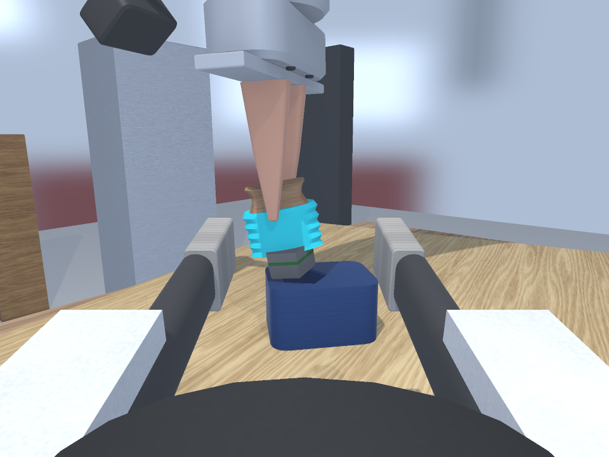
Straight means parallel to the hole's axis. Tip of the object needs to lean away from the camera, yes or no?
No
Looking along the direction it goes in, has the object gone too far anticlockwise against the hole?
No
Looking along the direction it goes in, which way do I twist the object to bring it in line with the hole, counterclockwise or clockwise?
Twist it 6.1° counterclockwise.
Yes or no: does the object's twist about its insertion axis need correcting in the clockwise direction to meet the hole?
No
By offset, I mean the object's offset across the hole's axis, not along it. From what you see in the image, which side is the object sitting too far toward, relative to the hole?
The left
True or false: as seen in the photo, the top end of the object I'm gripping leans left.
True
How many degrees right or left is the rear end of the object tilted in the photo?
9.4° left.
